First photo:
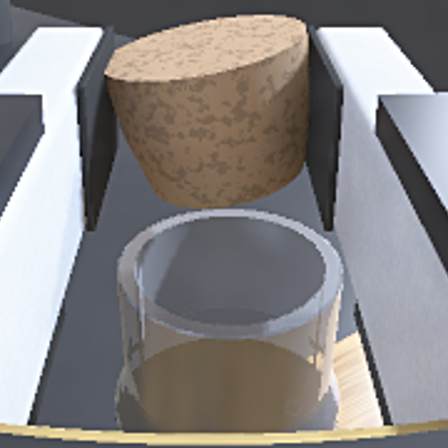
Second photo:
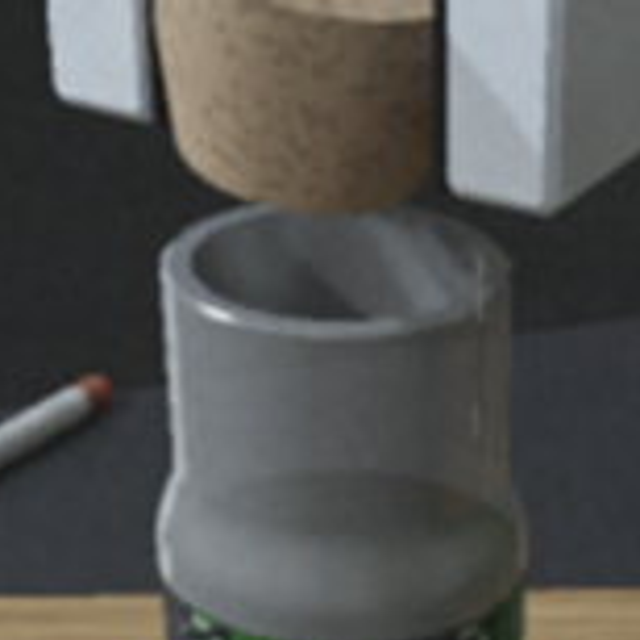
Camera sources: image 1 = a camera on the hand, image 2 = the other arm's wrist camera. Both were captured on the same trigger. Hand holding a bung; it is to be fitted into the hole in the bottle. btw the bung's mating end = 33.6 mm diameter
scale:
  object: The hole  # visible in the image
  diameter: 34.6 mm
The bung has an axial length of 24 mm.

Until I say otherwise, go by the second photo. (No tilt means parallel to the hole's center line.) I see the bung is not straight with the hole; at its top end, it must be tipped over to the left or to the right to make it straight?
It must be tipped to the left.
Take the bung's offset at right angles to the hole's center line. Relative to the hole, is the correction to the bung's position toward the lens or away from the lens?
Away from the lens
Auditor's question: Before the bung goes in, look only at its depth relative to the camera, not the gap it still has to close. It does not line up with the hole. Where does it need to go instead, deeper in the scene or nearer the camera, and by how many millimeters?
Deeper in the scene, 6.6 mm
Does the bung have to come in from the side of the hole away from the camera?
No
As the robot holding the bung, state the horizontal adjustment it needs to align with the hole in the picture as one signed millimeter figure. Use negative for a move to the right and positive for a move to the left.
-3.7 mm
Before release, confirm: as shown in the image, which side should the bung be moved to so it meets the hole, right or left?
Right
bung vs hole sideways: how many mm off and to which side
3.7 mm, left
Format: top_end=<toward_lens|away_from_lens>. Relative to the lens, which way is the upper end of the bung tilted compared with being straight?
top_end=toward_lens
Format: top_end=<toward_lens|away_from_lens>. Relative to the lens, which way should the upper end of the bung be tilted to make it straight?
top_end=away_from_lens
